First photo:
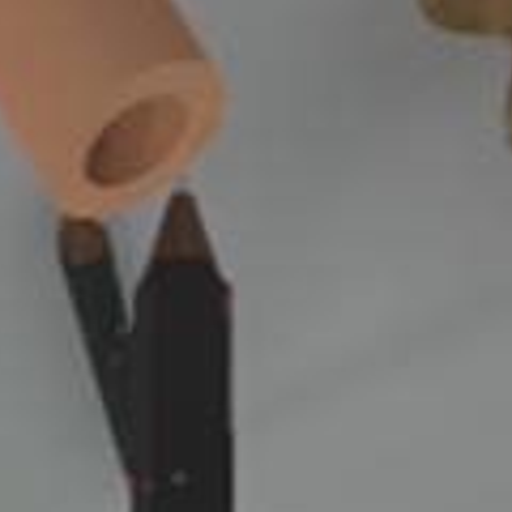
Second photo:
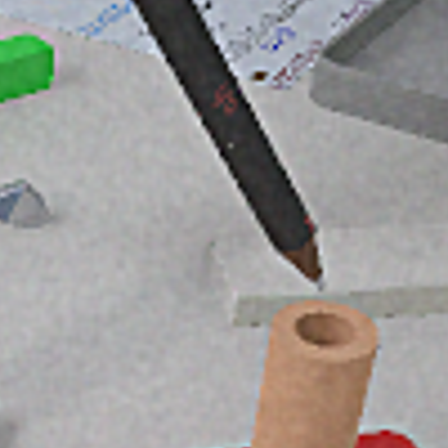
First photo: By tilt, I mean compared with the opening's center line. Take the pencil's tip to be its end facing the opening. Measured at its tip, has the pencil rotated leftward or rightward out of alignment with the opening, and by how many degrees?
Rightward, 22.3°
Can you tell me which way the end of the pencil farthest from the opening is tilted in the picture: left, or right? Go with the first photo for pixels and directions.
Left
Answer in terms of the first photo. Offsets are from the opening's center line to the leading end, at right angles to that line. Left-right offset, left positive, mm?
-2.2 mm
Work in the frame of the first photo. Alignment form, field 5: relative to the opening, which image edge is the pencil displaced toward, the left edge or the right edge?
Right edge
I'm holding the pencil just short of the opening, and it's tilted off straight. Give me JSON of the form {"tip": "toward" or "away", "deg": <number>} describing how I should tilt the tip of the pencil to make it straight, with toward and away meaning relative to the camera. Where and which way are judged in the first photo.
{"tip": "toward", "deg": 24.9}
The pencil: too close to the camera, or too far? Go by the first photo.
Too close
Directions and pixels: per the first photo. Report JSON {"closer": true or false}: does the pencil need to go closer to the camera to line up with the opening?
{"closer": false}
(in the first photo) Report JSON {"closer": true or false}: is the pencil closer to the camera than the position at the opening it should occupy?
{"closer": true}
